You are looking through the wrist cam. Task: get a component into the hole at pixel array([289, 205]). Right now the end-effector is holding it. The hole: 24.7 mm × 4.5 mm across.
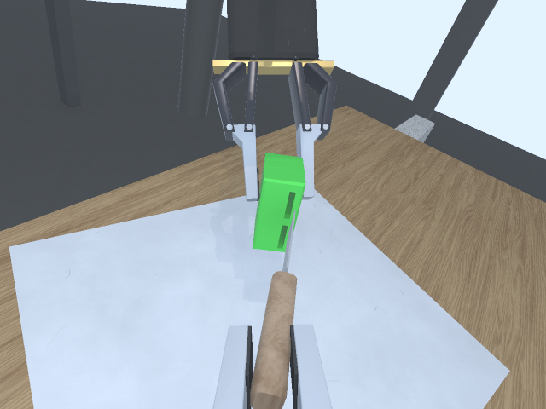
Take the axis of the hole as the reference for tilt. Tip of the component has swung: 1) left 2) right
2
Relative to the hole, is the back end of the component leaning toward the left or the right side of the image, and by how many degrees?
Toward the left side, 6 degrees
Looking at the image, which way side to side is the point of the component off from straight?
Right
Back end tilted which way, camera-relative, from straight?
Toward the camera.
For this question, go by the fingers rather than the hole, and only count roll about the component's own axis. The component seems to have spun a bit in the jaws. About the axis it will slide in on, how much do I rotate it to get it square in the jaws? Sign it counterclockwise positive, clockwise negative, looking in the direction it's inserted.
11°
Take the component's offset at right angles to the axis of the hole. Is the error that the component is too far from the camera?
Yes
